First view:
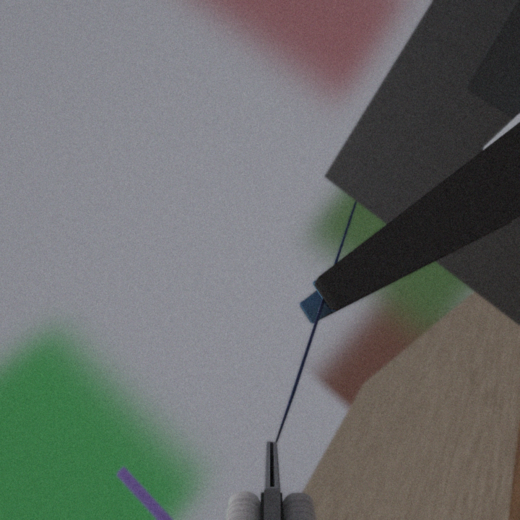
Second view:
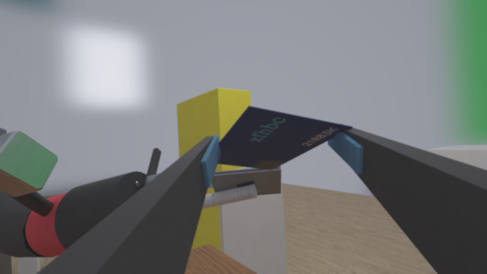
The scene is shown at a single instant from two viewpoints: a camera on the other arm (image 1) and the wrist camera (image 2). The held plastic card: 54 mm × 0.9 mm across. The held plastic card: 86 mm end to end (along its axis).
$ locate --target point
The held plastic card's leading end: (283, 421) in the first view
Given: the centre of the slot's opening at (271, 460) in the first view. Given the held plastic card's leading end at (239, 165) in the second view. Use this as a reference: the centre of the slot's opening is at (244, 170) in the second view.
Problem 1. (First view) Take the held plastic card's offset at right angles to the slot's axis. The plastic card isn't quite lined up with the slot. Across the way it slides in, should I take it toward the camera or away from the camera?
away
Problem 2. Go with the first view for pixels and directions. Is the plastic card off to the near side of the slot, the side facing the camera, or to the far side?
near
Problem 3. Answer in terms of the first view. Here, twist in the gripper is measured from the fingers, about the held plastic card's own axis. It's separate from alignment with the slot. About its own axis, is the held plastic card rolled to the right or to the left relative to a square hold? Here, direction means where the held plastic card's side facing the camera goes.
Left
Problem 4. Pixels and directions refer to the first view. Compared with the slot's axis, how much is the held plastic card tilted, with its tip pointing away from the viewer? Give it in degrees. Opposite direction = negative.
-28
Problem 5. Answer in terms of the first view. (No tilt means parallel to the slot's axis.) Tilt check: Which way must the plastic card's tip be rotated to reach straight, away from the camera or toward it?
The tip must be rotated 28° away from the camera.
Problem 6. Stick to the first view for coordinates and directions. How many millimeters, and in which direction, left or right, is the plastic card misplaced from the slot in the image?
4 mm, right
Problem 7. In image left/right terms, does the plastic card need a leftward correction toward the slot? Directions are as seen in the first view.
Yes
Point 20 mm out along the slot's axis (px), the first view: (272, 398)
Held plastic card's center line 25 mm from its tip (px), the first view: (304, 357)
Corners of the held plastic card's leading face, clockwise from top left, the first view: (291, 393), (294, 395), (277, 441), (275, 440)
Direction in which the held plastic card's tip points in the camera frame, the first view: [-0.35, 0.73, -0.59]
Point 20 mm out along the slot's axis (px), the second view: (241, 155)
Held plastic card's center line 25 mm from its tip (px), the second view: (252, 156)
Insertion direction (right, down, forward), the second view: [0.10, 0.66, 0.74]
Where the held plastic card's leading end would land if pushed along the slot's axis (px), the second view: (241, 175)
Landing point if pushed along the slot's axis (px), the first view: (283, 462)
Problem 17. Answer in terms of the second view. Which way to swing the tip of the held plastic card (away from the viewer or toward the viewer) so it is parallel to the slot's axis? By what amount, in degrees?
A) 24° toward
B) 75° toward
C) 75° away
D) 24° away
A
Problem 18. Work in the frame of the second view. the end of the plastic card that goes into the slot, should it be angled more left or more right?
right
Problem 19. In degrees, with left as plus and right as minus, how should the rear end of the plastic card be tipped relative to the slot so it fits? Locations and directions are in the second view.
+23°
